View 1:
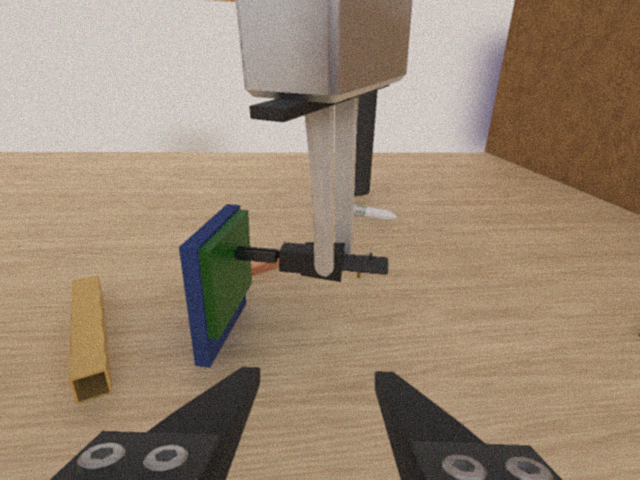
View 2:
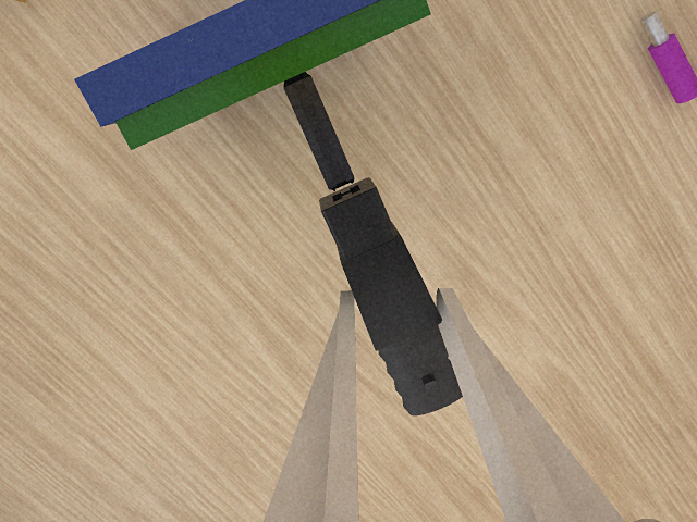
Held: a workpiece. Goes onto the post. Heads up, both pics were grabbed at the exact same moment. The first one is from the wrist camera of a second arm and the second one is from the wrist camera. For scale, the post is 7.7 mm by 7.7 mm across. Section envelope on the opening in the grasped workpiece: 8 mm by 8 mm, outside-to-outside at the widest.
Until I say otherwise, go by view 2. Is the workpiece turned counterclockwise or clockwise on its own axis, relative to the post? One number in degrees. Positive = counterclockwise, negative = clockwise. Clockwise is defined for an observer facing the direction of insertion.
0
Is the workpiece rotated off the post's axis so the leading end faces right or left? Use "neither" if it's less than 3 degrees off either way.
neither
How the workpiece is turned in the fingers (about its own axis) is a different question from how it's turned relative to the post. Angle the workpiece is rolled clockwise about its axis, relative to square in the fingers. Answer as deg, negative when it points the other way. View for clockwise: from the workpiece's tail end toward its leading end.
5
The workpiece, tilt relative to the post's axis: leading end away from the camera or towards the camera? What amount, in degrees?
0 degrees
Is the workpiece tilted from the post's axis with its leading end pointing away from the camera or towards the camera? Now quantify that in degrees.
0 degrees
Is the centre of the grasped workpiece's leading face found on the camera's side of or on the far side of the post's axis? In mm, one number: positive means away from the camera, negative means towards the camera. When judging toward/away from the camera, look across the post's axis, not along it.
0.0
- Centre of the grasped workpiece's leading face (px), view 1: [281, 256]
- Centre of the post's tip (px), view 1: [278, 256]
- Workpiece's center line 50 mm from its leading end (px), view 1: [352, 262]
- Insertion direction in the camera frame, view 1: [-0.99, -0.08, 0.12]
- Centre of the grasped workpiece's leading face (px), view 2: [346, 193]
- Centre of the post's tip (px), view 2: [342, 185]
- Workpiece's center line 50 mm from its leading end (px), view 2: [411, 340]
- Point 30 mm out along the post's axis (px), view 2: [383, 278]
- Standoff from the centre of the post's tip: 2.3 mm
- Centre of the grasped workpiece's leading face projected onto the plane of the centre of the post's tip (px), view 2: [342, 185]
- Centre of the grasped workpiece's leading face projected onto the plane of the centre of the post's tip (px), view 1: [278, 256]
